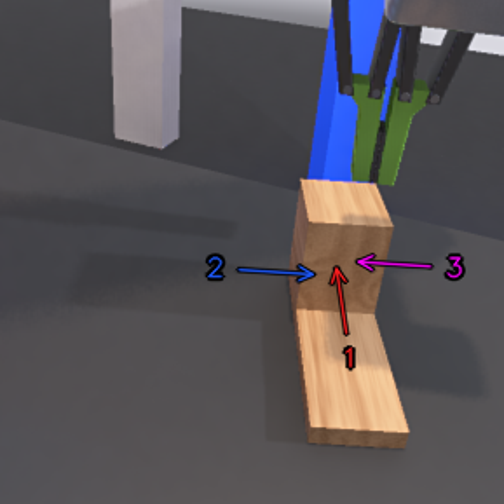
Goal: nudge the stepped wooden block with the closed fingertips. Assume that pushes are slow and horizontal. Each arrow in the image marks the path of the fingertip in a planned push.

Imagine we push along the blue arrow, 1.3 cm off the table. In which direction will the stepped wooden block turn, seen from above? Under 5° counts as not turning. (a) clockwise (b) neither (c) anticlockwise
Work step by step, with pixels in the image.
The push goes from [238, 269] to [312, 274].
In the image, it goes mostly right.
The center of mass is at [336, 274]. Projected to the push's height, it's at [333, 292].
The push's line passes above the center of mass.
Pushing right, above the center of mass, turns it clockwise.
Answer: a
